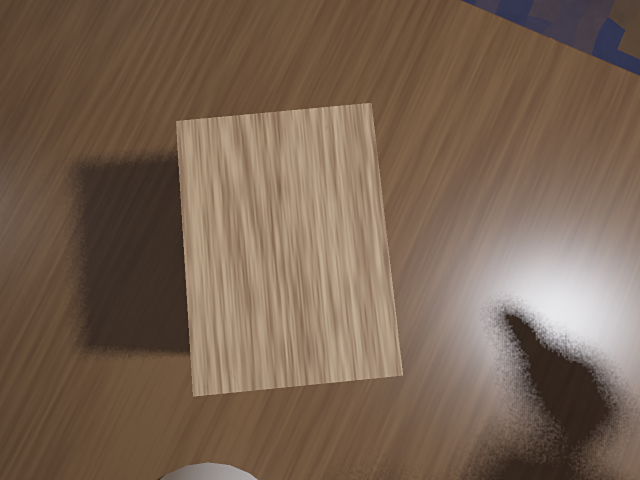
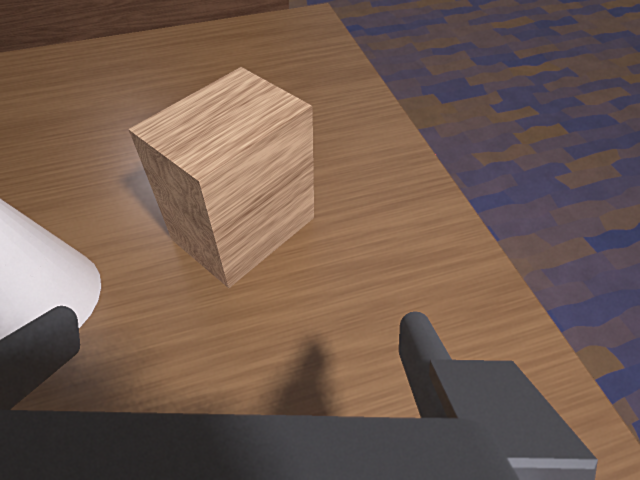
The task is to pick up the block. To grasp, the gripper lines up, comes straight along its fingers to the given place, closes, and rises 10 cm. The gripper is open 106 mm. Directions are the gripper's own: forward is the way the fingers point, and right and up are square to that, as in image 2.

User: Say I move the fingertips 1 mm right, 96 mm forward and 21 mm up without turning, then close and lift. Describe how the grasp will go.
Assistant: It slips out as the fingers close.

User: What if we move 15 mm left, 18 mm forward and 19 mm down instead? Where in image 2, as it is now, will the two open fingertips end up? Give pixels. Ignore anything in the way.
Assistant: (71, 358) and (350, 363)

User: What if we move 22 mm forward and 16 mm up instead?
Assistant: (107, 266) and (391, 271)
